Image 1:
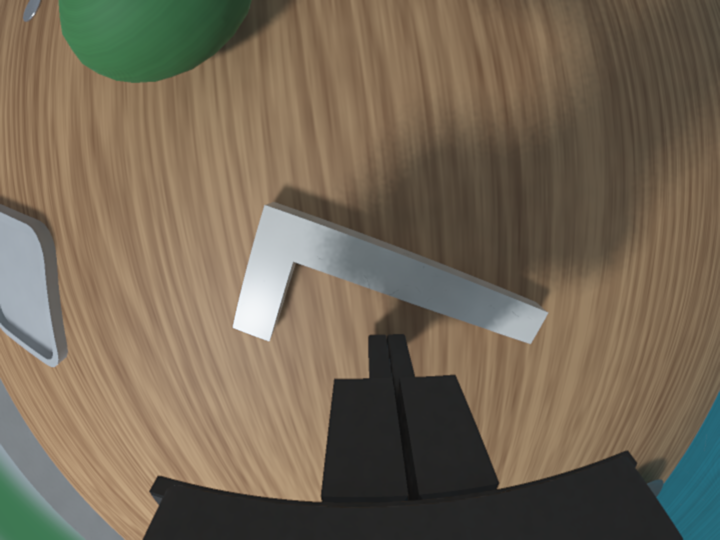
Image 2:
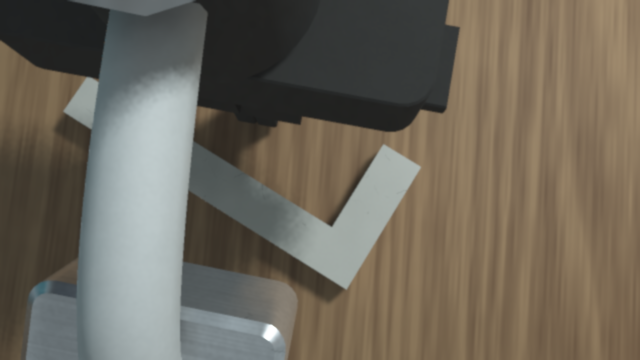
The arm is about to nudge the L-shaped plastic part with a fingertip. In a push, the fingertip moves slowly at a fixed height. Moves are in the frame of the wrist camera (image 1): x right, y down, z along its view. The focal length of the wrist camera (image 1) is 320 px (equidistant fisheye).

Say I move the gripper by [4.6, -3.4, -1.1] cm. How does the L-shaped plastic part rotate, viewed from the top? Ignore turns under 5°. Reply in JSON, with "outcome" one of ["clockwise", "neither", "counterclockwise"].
{"outcome": "counterclockwise"}

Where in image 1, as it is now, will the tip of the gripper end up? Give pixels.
[502, 262]
